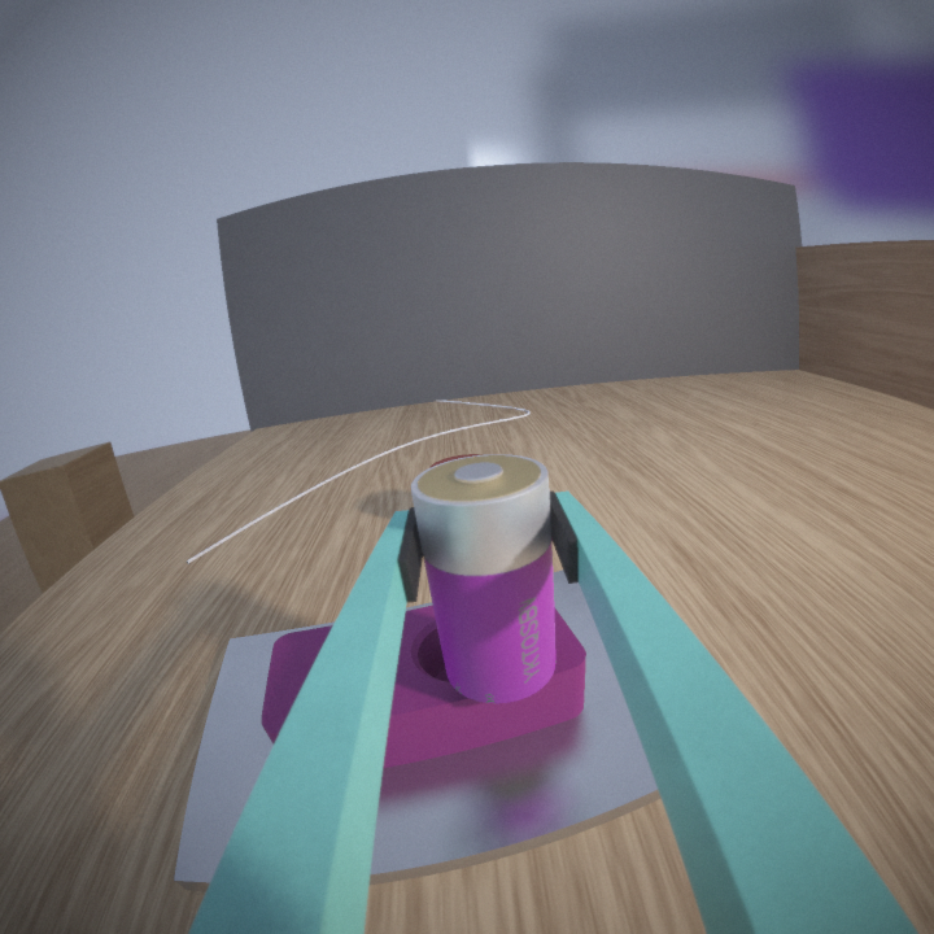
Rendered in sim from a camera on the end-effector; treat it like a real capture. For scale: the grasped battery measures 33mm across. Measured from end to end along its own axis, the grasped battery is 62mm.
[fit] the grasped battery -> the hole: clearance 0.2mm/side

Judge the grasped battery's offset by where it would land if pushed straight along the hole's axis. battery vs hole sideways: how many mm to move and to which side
10.2 mm, left

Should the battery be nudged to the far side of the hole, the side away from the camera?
Yes

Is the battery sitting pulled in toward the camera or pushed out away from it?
Pulled in toward the camera, 17.2 mm.

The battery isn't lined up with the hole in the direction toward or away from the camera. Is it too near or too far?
Too near
